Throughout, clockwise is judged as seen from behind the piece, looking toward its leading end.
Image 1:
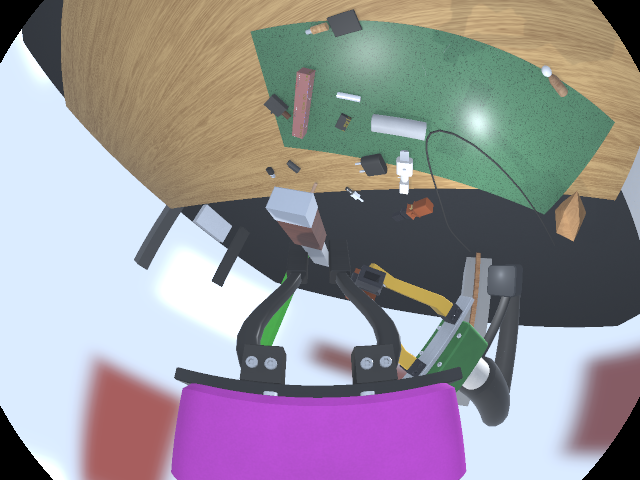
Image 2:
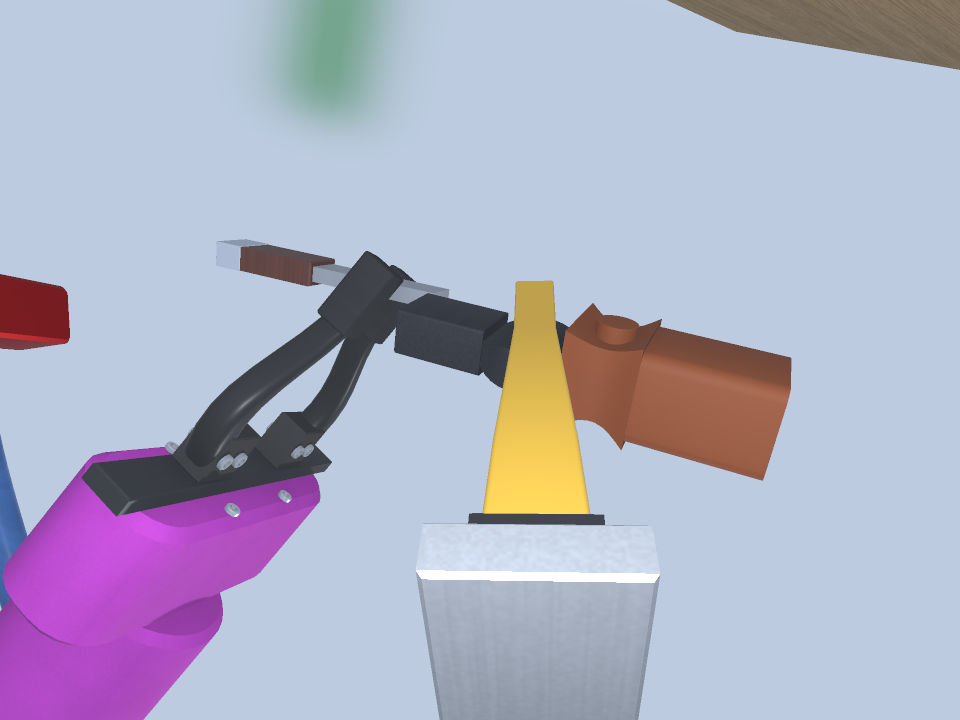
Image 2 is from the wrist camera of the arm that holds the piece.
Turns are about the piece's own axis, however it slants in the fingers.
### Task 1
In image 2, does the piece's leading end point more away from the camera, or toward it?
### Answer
away

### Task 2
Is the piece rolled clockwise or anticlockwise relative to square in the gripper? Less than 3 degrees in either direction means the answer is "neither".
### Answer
clockwise

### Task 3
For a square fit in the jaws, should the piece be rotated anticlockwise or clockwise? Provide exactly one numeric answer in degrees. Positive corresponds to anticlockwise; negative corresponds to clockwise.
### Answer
17
